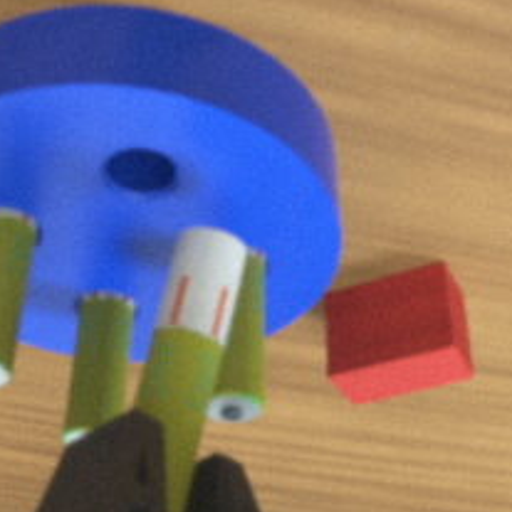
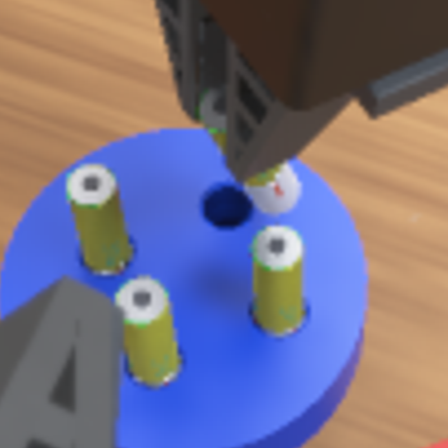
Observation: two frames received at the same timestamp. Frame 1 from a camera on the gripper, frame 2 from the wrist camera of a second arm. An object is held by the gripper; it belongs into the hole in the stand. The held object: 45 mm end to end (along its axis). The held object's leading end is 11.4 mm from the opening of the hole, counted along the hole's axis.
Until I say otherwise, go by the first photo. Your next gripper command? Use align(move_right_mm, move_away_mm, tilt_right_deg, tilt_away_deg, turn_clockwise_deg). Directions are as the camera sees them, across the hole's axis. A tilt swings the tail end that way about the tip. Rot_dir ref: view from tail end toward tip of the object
align(-11.7, -1.1, 10, -11, 0)
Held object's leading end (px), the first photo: (212,242)
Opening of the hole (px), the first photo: (140,175)
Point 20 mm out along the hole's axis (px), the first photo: (130,280)
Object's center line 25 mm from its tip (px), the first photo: (173,397)
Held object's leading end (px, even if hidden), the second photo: (276,192)
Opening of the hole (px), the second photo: (227,205)
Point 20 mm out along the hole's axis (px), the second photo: (223,157)
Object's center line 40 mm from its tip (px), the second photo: (229,116)
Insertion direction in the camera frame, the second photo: [0.03, 0.53, 0.85]
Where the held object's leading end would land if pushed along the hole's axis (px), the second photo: (277,219)
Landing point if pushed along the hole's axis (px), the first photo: (214,184)
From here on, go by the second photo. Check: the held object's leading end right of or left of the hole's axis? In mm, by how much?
Right, 10.9 mm
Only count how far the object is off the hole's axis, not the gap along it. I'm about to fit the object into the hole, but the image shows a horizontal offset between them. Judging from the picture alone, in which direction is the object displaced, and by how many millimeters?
Right, 10.9 mm.
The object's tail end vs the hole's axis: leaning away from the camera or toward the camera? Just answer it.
Toward
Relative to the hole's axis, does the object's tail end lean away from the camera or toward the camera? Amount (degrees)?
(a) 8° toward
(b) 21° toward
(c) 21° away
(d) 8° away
a
